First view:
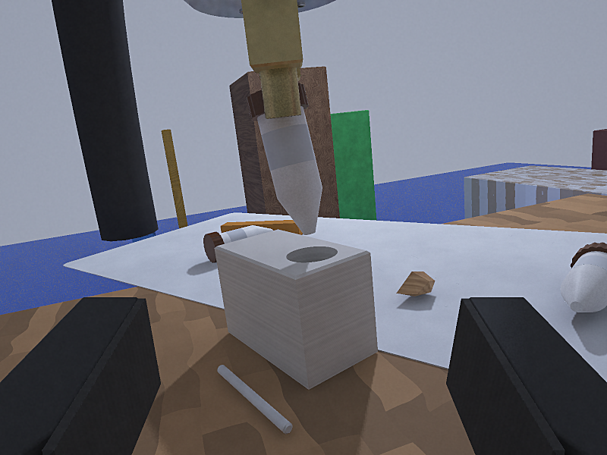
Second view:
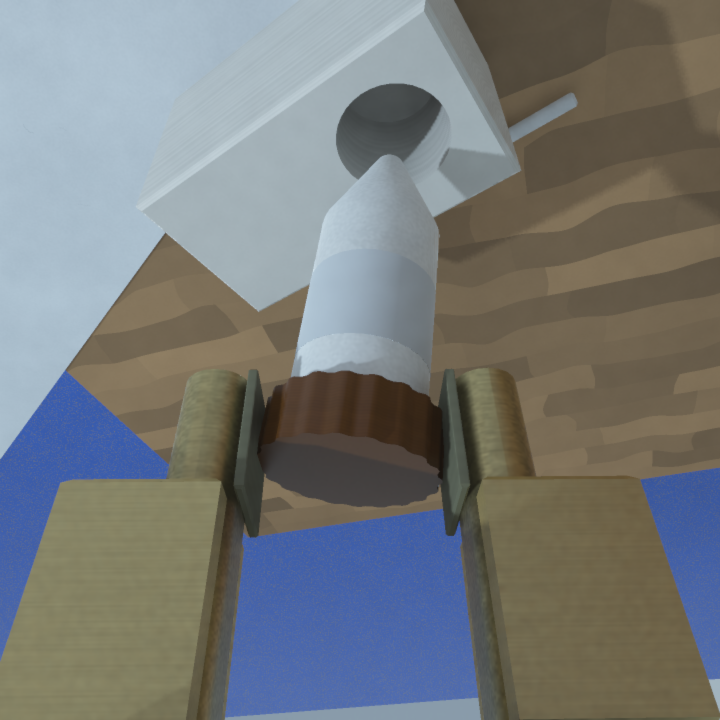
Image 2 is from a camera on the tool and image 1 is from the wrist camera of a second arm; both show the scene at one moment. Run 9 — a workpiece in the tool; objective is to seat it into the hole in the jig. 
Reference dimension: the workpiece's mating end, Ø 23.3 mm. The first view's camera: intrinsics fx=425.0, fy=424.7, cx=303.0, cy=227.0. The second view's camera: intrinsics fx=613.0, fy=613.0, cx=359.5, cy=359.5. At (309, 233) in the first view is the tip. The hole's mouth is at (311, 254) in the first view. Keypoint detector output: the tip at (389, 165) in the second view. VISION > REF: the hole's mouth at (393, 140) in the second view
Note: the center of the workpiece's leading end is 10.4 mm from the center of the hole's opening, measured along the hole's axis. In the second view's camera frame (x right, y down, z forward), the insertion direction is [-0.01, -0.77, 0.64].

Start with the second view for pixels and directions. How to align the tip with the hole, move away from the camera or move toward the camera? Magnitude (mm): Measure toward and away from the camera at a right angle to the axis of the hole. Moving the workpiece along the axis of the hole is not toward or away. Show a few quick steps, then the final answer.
The second view: tip at (389, 165), hole at (393, 140)
The first view: tip at (309, 233), hole at (311, 254)
Let g be the gap along the axis, d the offset away from the second view's camera, and s the offset to the right in the second view
s ≈ -1.3 mm
In the second view it looks 5.0 mm out along the axis: 0.51 g + 0.86 d + 0.01 s = 5.0
In the first view it looks 10.3 mm out along the axis: 0.96 g - 0.04 d - 0.29 s = 10.3
Solving: g = 10.3 mm, d = -0.3 mm
Final answer: away, 0.3 mm
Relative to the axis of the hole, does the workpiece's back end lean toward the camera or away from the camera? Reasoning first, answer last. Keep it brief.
If it were straight, the workpiece would be seen about 33° from end-on
It's seen about 40° from end-on
Its back end leans 40 - 33 = 7° away from the camera, so its tip points toward the camera
Final answer: away
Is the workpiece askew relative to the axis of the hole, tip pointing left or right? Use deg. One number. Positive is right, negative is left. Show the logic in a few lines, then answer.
Tip at (389, 165)
50 mm back along its center line: (363, 359)
If it were straight, that would be at (403, 337)
The difference has a component of 42.4 px left
At about 5.93 px/mm, that's 42.4 / 5.93 = 7.2 mm
Its back end leans asin(7.2 / 50) = 8° that way, so its tip points right
Final answer: 8
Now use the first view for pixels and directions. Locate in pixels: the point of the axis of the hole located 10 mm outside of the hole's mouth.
(309, 235)
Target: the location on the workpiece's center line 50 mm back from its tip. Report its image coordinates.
(285, 135)
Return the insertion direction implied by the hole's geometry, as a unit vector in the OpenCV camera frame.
[0.11, 0.97, 0.23]
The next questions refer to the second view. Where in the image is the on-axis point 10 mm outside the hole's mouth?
(395, 165)
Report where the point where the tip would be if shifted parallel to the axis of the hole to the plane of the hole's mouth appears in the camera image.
(388, 139)
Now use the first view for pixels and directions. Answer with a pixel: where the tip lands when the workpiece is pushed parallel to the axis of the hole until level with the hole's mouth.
(311, 253)
